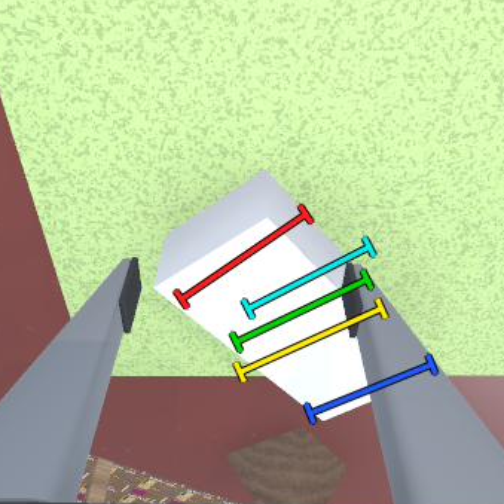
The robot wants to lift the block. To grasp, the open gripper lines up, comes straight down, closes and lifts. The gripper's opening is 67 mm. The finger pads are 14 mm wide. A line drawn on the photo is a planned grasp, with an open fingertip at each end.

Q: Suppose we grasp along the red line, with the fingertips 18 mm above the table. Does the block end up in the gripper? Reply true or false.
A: true
